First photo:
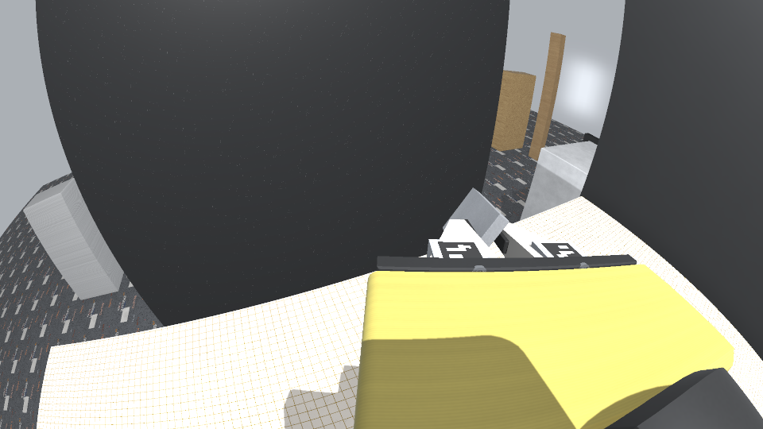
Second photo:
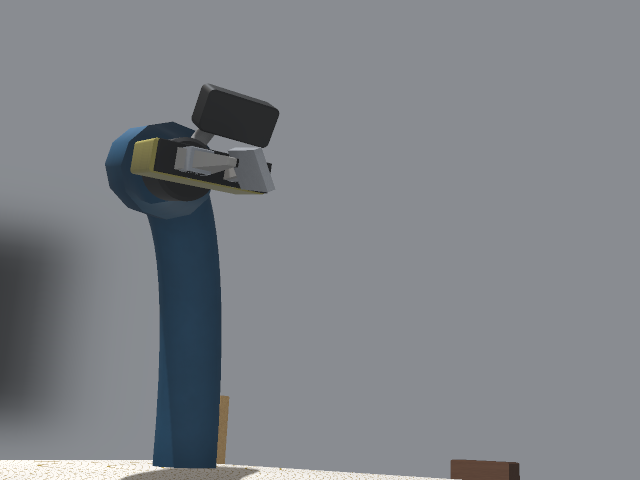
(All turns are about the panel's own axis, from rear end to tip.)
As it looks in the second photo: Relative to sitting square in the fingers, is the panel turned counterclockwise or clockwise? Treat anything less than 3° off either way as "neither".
counterclockwise
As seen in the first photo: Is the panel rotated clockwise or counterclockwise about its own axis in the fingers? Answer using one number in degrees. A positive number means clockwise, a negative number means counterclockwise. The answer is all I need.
32
